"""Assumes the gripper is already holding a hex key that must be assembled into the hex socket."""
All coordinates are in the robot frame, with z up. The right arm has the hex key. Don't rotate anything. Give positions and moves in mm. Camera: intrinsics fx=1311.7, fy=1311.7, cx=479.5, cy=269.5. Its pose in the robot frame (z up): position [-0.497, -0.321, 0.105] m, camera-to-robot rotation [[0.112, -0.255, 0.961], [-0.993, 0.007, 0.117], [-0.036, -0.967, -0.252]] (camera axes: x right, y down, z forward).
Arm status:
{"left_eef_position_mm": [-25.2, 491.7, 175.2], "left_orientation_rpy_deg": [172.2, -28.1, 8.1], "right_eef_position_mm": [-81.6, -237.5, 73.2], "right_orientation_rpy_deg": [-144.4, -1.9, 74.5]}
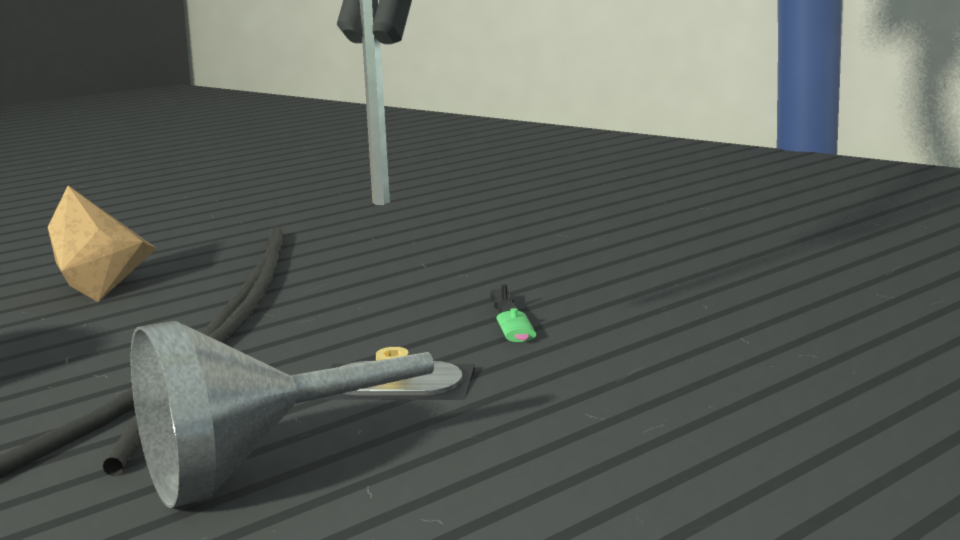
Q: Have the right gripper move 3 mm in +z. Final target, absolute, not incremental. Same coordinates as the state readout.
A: [-81.6, -237.5, 76.2]
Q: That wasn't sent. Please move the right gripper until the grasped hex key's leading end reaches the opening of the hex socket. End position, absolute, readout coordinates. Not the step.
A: [-73.6, -236.7, 18.0]
